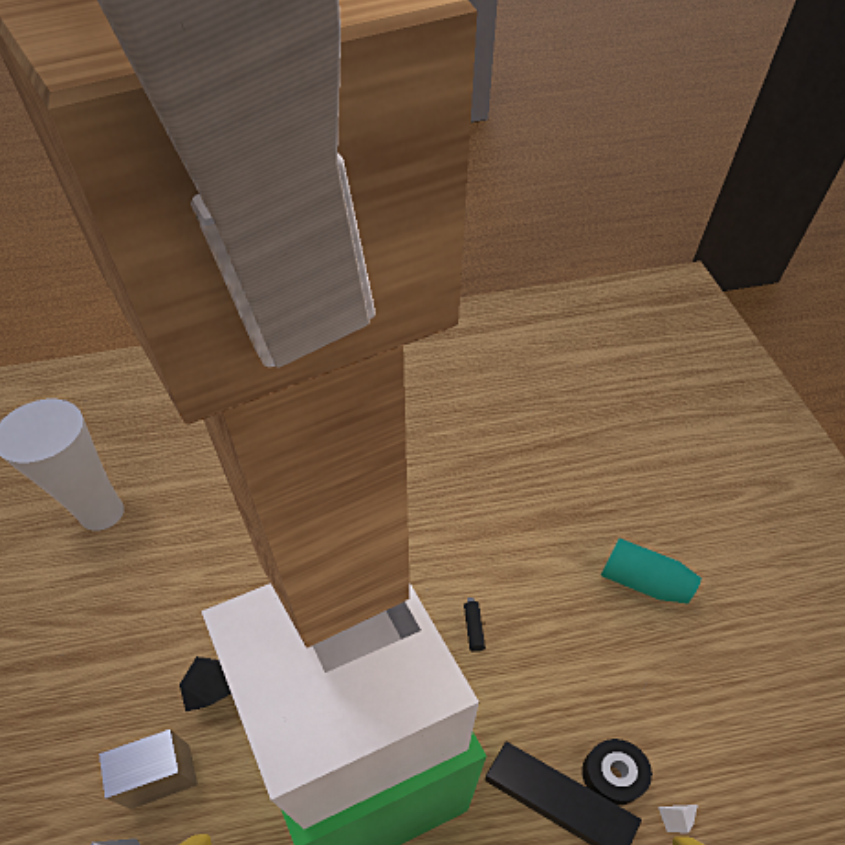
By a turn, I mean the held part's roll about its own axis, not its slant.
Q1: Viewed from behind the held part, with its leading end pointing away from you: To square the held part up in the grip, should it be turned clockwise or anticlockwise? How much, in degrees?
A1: clockwise, 4°
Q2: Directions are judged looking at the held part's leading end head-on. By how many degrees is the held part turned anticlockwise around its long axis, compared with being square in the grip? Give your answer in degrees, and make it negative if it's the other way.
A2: -4
